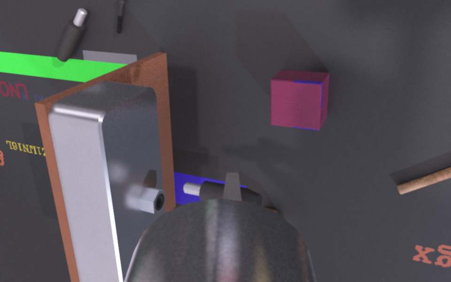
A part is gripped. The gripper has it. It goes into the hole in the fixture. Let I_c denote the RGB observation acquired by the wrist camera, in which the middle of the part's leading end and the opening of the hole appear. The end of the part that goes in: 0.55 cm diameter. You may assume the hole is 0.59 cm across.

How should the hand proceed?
Tilt the part's back end 6° away from the camera, pivoting on its tip. Shift the part 10 mm down in the image and 4 mm towards the camera. Then slide it straight in.
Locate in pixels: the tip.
(185, 187)
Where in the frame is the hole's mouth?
(159, 202)
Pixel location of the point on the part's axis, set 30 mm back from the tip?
(240, 198)
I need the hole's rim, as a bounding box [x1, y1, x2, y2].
[156, 196, 162, 207]
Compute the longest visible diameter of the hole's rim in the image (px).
12 px
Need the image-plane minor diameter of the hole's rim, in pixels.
6 px
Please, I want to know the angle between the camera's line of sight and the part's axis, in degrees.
59°
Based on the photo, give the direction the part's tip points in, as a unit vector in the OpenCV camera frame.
[-0.89, -0.12, 0.44]
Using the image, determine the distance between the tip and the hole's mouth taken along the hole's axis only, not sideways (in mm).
10 mm
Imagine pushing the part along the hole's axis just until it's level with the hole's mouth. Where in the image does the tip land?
(168, 183)
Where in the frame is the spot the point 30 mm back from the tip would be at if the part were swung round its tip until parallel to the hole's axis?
(242, 200)
